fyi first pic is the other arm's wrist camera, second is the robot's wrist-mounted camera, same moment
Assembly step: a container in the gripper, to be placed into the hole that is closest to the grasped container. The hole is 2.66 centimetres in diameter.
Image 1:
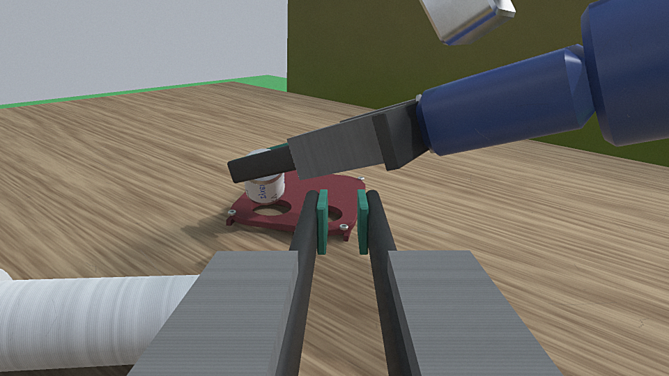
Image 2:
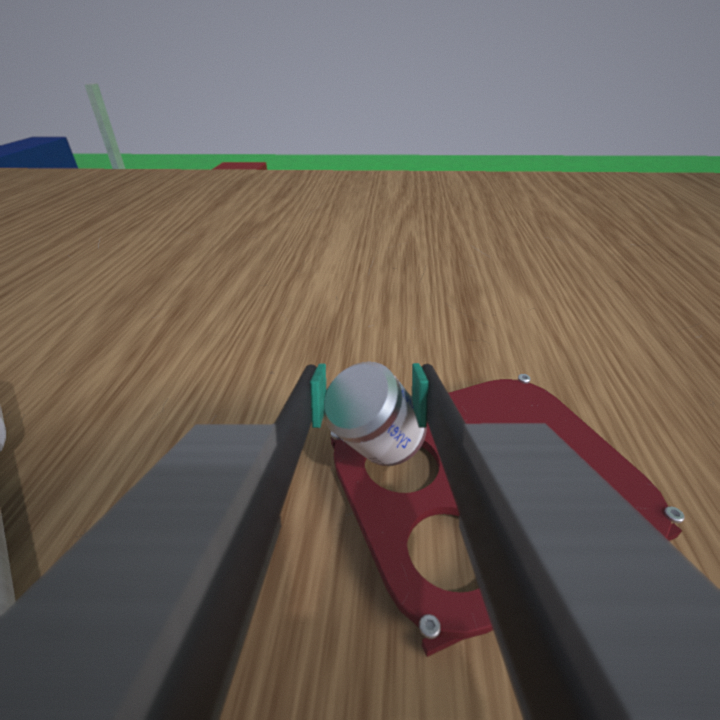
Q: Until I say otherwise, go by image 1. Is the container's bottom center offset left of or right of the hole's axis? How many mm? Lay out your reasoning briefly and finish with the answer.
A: Bottom at (265, 190), hole at (271, 206)
Gap along the axis ≈ 11.7 mm
Pushed straight in, it lands at (265, 207)
Its miss has a component of 6.1 px left
Scale that way ≈ 1.53 px/mm
Offset = 6.1 / 1.53 = 4.0 mm
Final answer: left, 4.0 mm

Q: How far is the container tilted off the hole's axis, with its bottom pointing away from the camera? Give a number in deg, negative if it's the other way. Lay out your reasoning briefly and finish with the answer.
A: If it were straight, the container would be seen about 67° from end-on
It's seen about 36° from end-on
Its upper end leans 67 - 36 = 31° closer to the camera, so its bottom points farther from the camera
Final answer: 31
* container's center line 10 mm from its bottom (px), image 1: (264, 181)
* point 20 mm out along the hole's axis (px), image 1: (271, 178)
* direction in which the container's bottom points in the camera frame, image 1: [-0.07, 0.59, 0.80]
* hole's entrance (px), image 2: (401, 461)
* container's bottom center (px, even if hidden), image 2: (393, 432)
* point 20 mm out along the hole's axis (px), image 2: (404, 420)
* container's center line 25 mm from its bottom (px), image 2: (361, 401)
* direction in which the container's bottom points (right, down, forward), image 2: [0.44, 0.50, 0.75]
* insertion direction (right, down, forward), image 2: [0.02, 0.80, 0.60]
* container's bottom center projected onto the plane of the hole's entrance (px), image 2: (392, 455)
